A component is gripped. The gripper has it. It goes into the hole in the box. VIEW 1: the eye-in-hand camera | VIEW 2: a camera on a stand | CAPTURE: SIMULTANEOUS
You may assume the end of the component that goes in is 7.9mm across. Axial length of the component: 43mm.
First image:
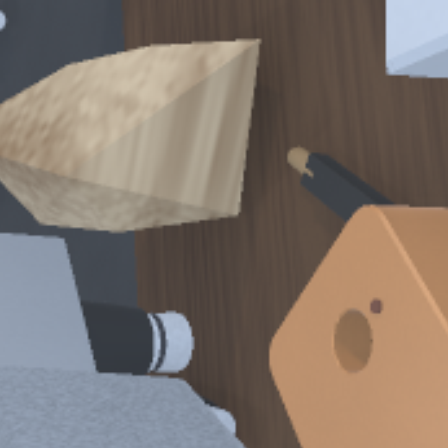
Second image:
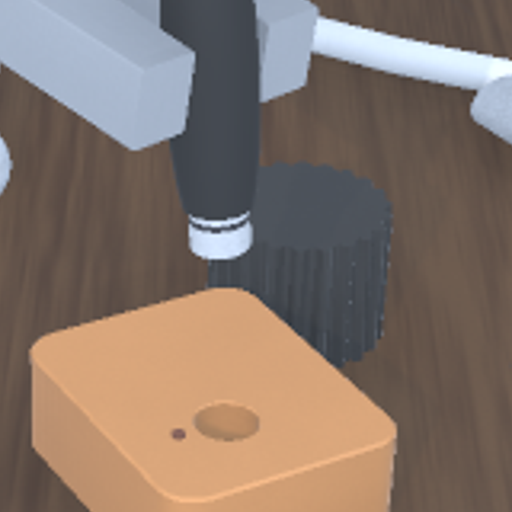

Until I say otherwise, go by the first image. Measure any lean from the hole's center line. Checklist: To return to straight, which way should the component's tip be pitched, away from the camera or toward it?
The tip should be pitched 5° toward the camera.
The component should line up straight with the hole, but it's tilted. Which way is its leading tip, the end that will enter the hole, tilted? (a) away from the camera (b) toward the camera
a
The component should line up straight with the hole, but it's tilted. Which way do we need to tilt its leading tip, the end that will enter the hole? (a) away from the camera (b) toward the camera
b
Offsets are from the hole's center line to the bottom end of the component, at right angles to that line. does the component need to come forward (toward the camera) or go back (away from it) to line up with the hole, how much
back, 2.0 mm
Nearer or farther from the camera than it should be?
nearer
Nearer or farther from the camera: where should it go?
farther
